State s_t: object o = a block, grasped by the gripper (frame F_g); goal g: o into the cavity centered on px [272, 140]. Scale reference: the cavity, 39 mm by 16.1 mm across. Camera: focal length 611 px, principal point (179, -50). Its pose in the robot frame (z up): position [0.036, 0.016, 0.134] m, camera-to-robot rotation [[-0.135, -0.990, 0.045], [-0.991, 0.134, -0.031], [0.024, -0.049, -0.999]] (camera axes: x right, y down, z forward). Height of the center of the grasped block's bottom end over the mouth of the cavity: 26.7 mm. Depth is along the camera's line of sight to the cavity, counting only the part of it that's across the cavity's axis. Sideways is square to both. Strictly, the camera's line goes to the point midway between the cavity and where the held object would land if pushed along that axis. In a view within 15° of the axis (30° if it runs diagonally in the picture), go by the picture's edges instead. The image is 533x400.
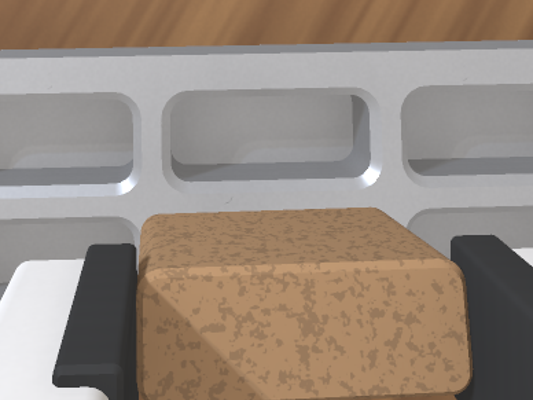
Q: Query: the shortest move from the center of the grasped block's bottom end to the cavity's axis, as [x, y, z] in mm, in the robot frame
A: [9.5, -6.9, 0.0]
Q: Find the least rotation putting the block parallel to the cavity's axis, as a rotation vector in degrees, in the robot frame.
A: [-2, -6, 0]
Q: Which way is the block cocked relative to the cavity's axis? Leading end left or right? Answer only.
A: Left
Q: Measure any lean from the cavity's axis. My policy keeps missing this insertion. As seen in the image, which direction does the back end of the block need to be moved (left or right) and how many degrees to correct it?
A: Left, 4 degrees
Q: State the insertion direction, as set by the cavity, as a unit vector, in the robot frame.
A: [0.00, 0.00, -1.00]
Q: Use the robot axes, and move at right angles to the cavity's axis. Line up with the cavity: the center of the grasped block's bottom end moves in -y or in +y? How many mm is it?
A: -y, 6.9 mm
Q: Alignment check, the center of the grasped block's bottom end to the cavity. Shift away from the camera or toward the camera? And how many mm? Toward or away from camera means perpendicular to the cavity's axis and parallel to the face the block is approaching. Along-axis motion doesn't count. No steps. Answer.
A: Toward, 6.8 mm
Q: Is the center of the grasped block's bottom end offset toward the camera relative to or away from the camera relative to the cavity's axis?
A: Away
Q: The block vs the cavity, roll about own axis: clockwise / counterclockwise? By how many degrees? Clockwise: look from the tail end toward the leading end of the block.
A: 0°
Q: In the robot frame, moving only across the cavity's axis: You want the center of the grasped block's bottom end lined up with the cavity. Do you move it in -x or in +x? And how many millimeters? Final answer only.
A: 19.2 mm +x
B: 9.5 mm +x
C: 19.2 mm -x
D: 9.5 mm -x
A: B
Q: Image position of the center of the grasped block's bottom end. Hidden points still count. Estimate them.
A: (266, 259)
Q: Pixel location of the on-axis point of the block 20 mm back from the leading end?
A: (298, 319)
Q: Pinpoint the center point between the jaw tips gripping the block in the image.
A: (295, 320)
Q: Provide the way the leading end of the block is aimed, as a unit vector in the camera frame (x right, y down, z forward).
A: [-0.04, 0.15, 0.99]
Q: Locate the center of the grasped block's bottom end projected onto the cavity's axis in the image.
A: (303, 187)
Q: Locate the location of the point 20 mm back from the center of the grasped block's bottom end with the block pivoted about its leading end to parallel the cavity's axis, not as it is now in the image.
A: (295, 338)
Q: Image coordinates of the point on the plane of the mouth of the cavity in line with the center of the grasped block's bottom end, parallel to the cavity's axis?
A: (243, 195)
